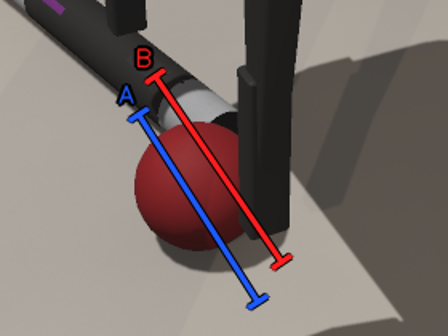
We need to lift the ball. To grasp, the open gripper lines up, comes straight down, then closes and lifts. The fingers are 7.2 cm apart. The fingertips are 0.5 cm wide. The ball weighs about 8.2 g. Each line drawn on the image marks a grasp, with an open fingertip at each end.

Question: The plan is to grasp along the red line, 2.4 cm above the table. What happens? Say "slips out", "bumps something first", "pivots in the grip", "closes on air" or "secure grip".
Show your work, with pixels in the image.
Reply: Open fingertips: (155, 76) and (281, 262)
Way in: clear.
The fingers overlap it by 0.5 cm from their tips.
They meet a corner or a slope.
That's too steep for friction to hold.
Answer: slips out
